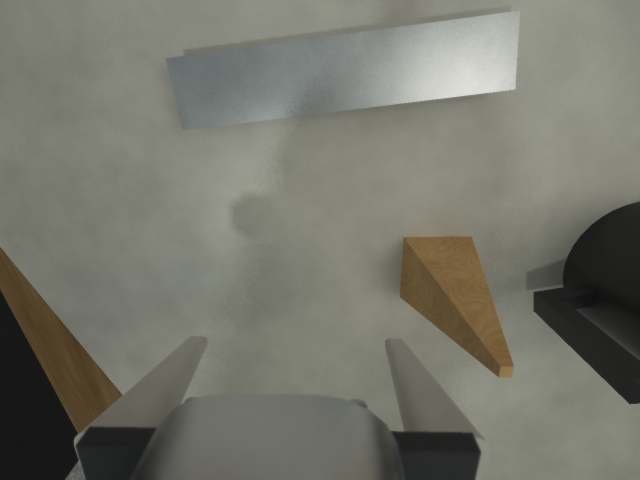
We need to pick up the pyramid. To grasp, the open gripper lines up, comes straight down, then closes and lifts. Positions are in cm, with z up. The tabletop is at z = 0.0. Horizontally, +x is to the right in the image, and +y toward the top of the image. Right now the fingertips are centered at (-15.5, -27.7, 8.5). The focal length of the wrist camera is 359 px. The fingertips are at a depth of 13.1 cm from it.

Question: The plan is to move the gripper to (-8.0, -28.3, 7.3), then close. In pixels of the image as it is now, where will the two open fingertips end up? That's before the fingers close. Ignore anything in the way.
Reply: (405, 335) and (569, 337)

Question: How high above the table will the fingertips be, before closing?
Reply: 7.3 cm

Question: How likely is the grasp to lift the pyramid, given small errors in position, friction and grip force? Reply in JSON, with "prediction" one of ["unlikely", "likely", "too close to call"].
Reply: {"prediction": "likely"}

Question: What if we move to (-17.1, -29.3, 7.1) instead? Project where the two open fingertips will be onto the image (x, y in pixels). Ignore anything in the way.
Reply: (184, 353) and (340, 355)

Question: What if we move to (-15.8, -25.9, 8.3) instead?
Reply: (195, 294) and (380, 296)

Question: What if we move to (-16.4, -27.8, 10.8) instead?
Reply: (154, 389) and (367, 392)

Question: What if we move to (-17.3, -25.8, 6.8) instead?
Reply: (170, 274) and (336, 276)
